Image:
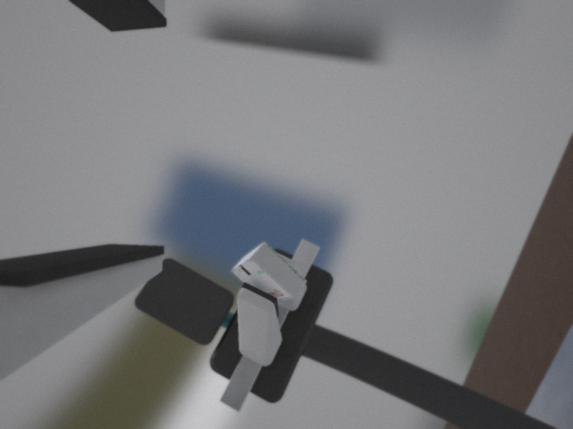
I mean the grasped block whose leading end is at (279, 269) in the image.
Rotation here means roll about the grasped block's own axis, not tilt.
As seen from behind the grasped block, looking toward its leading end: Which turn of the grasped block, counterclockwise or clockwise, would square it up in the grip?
Clockwise
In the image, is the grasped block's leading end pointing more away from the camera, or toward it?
Toward
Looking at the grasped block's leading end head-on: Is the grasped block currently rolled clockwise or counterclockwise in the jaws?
Clockwise
